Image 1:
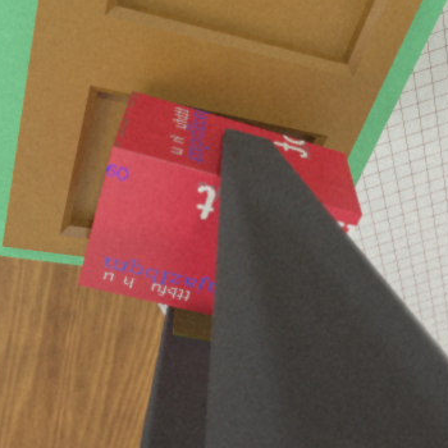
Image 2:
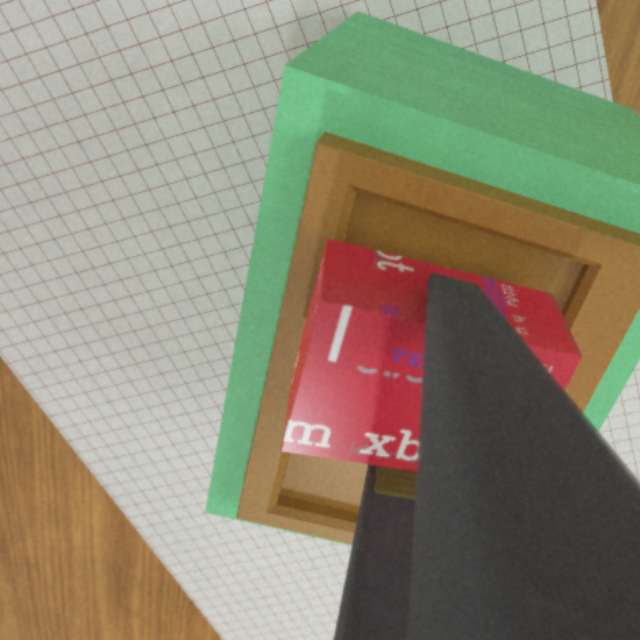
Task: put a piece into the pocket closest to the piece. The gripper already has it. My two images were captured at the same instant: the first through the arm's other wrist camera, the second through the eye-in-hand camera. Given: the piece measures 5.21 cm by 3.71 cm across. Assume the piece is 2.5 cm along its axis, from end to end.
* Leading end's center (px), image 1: (218, 185)
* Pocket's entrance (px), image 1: (192, 186)
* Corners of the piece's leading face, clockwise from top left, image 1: (132, 90), (345, 153), (290, 264), (99, 216)
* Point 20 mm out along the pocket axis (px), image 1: (198, 236)
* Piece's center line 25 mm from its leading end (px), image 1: (215, 251)
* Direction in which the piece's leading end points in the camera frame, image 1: [-0.02, -0.54, 0.84]
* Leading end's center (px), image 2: (420, 335)
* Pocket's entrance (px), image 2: (448, 307)
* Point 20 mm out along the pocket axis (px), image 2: (445, 355)
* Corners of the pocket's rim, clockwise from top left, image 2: (355, 195), (590, 269), (527, 401), (316, 343)
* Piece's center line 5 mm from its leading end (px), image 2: (422, 347)
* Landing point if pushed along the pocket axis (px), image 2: (422, 321)
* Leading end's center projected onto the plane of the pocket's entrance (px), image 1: (216, 171)
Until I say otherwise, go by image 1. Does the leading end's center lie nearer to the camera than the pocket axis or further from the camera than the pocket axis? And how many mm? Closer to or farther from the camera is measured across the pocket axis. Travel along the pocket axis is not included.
Nearer, 3.2 mm
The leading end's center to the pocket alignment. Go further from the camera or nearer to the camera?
Further
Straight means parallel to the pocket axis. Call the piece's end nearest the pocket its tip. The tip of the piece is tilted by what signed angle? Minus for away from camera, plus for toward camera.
-2.6°
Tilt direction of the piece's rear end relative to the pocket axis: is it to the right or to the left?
Left
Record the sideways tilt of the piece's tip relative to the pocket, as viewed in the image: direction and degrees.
Right, 7.9°
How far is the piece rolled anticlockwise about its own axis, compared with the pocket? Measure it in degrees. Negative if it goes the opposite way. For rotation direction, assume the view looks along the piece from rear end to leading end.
-0.7
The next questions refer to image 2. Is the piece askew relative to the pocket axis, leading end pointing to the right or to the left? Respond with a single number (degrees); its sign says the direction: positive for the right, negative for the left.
-8.2
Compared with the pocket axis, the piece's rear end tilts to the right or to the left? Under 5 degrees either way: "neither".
Right
